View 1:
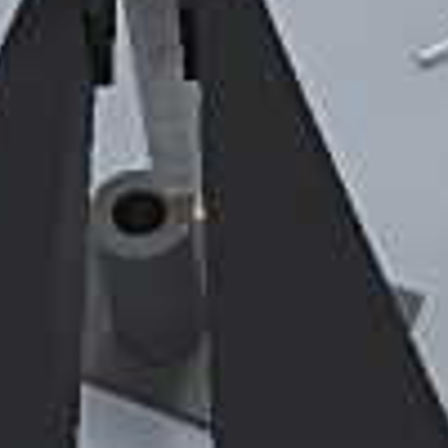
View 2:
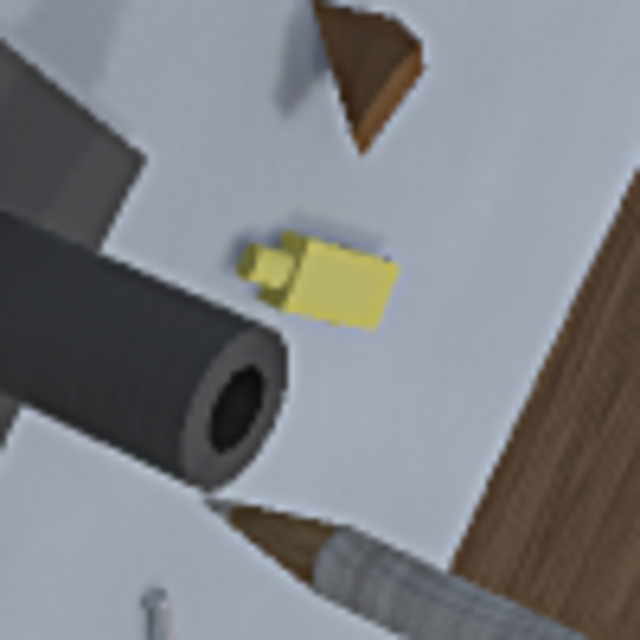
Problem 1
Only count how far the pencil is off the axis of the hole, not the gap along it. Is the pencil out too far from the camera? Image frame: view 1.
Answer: No
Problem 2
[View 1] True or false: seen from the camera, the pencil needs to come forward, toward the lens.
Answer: False
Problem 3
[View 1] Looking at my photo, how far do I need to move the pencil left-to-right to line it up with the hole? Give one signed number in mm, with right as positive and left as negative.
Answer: -6.3 mm
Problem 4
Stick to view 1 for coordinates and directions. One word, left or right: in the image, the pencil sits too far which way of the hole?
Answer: right
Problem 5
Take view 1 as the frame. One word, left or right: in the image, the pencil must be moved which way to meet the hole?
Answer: left
